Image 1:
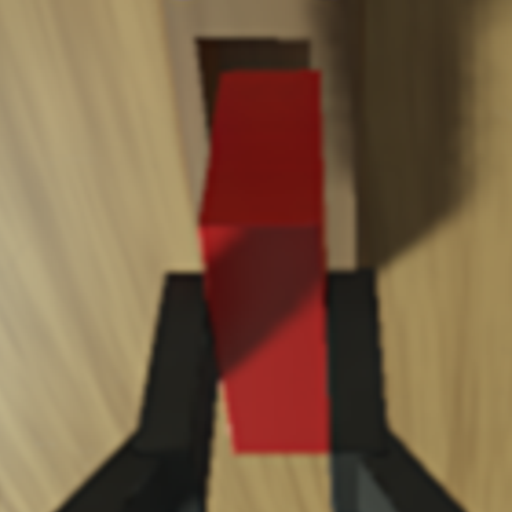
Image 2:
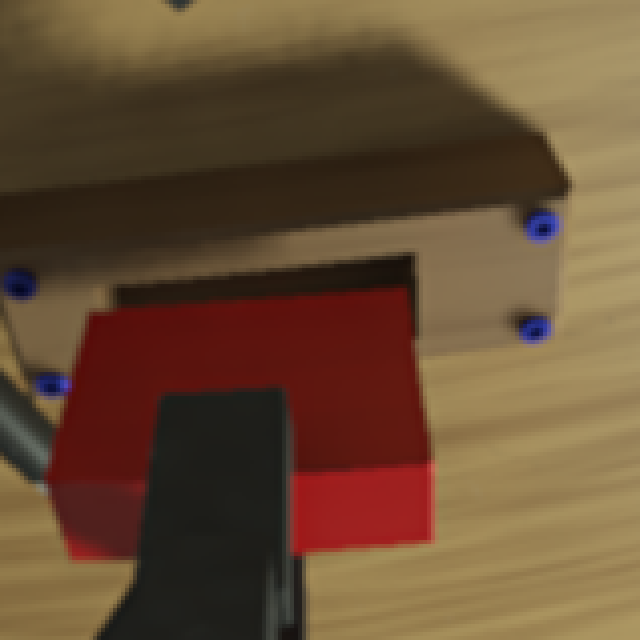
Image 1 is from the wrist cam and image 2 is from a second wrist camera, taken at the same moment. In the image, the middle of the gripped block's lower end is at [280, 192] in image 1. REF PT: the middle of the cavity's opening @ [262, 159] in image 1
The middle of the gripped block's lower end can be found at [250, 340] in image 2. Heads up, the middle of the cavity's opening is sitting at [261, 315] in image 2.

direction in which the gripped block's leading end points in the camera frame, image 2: [-0.01, -0.45, 0.89]
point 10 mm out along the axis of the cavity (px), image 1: [255, 196]
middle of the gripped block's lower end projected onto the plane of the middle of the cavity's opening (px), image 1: [287, 152]
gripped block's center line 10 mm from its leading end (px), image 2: [248, 381]
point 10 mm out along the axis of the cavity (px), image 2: [264, 357]

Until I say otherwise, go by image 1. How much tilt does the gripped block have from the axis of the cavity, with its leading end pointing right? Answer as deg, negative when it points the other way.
-4

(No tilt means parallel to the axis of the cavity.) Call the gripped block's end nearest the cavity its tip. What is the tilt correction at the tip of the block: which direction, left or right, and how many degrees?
Right, 4°

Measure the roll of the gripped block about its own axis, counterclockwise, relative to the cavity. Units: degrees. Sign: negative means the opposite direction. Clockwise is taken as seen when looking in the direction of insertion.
0
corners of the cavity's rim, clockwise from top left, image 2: [93, 287], [417, 251], [418, 339], [116, 373]

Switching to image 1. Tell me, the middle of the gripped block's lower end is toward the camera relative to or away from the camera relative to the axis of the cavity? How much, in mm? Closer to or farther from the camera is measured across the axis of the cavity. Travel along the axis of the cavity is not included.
2.6 mm toward

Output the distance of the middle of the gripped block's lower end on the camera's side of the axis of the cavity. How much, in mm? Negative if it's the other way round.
+2.6
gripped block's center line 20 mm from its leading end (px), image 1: [275, 272]

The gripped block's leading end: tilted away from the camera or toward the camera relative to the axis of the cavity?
away

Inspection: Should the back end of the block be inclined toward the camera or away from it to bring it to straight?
The back end should be inclined 5° away from the camera.
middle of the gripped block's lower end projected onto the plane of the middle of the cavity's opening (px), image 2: [247, 296]

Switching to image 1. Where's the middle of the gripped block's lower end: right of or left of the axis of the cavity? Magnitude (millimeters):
4.0 mm right
